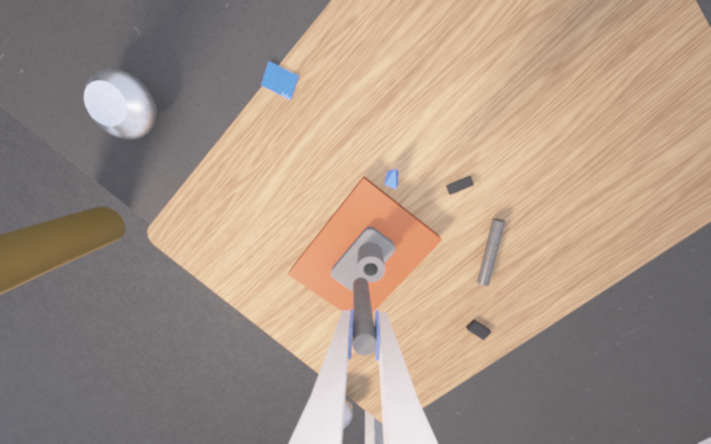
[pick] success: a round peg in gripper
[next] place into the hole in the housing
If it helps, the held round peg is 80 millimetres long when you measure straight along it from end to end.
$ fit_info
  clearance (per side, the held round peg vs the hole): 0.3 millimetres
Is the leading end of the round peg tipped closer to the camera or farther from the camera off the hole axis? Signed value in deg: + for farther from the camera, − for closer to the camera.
7
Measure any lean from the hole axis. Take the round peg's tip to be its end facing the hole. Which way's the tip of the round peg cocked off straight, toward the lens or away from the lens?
Away
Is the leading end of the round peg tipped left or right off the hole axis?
left
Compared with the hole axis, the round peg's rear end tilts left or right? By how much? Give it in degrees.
right, 2°
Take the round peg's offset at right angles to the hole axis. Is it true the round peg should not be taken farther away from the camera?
No
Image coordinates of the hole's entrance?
(370, 269)
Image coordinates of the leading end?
(360, 284)
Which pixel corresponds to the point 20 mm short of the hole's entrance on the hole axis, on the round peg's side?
(371, 280)
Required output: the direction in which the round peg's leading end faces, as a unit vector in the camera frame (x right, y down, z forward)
[-0.01, -0.19, 0.98]
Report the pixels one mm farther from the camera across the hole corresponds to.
0.9
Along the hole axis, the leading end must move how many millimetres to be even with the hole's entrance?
35.1 mm
